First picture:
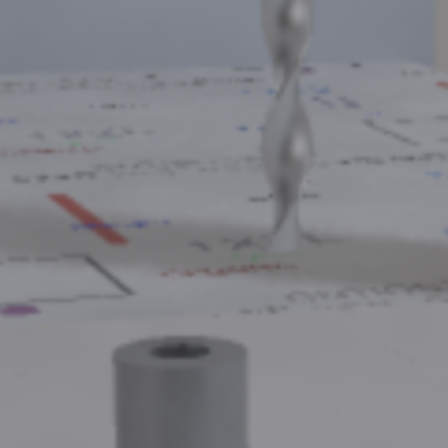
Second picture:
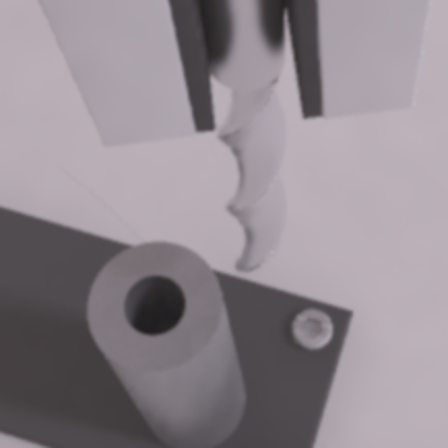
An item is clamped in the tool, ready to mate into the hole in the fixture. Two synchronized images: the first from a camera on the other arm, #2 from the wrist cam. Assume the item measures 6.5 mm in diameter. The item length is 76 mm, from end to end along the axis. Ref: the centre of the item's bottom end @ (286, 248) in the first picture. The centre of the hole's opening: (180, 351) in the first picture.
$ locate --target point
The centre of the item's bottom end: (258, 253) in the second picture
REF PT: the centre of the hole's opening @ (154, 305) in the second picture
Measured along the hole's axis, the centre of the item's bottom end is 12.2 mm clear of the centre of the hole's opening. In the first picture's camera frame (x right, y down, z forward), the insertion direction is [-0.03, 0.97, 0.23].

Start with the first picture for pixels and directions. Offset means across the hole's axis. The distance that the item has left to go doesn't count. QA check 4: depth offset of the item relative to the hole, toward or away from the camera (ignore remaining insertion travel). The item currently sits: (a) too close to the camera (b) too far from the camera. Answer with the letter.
b
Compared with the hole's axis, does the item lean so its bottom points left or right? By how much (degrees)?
left, 1°
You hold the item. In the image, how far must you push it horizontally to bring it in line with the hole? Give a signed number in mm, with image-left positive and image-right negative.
+13.1 mm
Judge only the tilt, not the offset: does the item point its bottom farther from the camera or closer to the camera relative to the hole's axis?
closer
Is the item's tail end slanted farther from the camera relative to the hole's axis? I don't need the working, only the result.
yes
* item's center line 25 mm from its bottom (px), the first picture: (287, 45)
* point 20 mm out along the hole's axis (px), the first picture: (176, 191)
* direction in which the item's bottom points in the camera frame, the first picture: [-0.03, 0.98, 0.18]
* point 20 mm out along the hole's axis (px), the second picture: (131, 249)
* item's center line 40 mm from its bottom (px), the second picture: (246, 71)
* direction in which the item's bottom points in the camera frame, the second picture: [0.00, 0.51, 0.86]
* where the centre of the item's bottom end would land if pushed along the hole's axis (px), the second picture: (263, 286)
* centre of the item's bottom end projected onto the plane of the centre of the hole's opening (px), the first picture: (287, 344)
